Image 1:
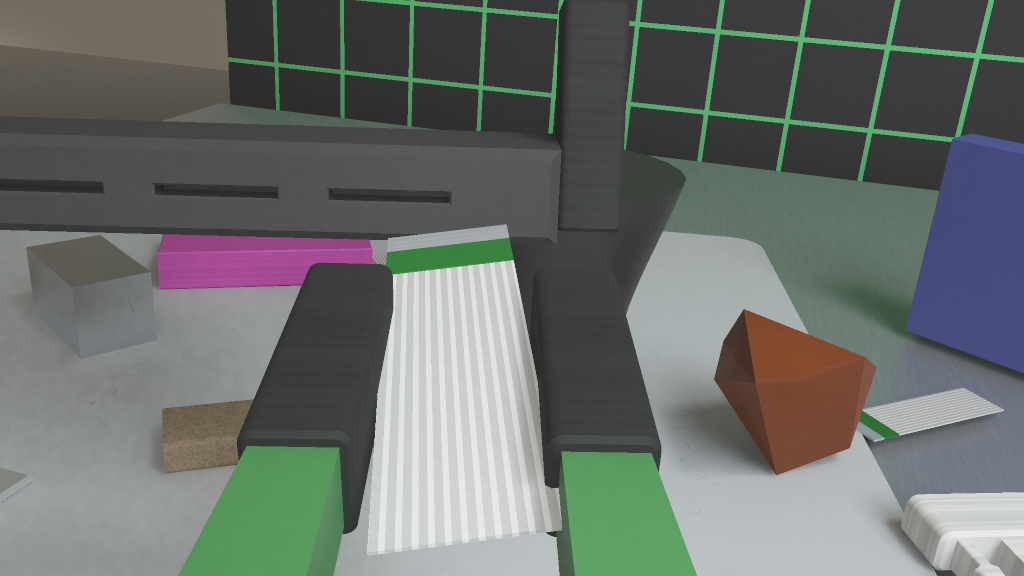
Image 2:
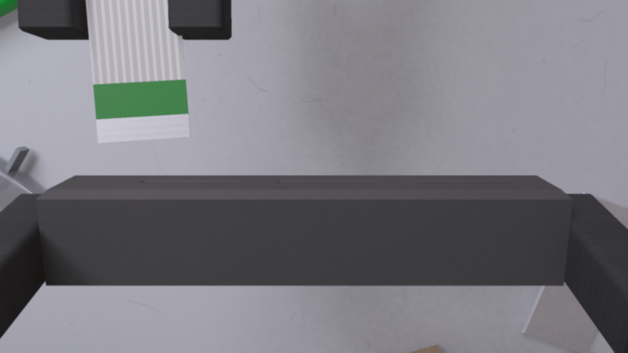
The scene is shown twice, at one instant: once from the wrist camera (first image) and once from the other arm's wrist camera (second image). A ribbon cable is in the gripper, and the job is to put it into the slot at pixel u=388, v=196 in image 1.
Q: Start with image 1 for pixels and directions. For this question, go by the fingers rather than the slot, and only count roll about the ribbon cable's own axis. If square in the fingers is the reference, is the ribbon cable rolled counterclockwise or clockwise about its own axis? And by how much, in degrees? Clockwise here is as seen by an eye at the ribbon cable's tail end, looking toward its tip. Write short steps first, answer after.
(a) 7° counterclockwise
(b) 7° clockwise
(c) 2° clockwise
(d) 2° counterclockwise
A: Across its tip, its midline runs from [388, 240] to [506, 226]
Square in the fingers, that would run from [388, 233] to [506, 233]
So it's rolled about 7° counterclockwise
=> a

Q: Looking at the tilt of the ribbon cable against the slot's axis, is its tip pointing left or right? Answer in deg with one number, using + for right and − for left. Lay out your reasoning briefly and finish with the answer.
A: Tip at [447, 233]
50 mm back along its center line: [464, 495]
If it were straight, that would be at [418, 398]
The difference has a component of 41.9 px right
At about 12.56 px/mm, that's 41.9 / 12.56 = 3.3 mm
Its tail end leans asin(3.3 / 50) = 4° that way, so its tip points left
=> -4

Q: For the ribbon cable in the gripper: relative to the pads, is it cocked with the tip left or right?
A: left

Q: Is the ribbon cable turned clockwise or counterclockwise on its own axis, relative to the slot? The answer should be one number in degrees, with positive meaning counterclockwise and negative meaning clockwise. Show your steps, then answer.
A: Across its tip, its midline runs from [388, 240] to [506, 226]
Matched to the slot, that would run from [388, 233] to [506, 233]
So it's rolled about 8° counterclockwise
=> +8

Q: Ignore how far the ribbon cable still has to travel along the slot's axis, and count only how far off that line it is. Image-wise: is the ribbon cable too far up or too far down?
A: Too far down

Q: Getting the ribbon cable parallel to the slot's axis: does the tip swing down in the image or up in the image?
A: down

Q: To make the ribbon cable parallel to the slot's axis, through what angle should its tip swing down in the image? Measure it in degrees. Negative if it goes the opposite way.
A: +11

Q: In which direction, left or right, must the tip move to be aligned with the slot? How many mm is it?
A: 8.1 mm left
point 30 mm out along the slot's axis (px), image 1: [358, 260]
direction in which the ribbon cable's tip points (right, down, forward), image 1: [-0.10, -0.48, 0.87]
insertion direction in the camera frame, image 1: [-0.03, -0.32, 0.95]
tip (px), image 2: [144, 140]
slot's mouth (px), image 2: [190, 181]
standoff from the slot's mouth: 6.6 mm
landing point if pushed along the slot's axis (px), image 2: [147, 177]
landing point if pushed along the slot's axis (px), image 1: [449, 220]

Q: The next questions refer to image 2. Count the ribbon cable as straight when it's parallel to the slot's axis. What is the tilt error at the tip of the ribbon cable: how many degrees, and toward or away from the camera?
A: 11° toward the camera

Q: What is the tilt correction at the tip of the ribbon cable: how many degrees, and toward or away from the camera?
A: 11° away from the camera

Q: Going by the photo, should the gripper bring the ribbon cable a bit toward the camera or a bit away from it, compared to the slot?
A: A bit toward the camera, 5.1 mm.

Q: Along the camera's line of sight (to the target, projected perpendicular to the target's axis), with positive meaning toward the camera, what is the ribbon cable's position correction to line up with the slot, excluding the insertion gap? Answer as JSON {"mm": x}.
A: {"mm": 5.1}
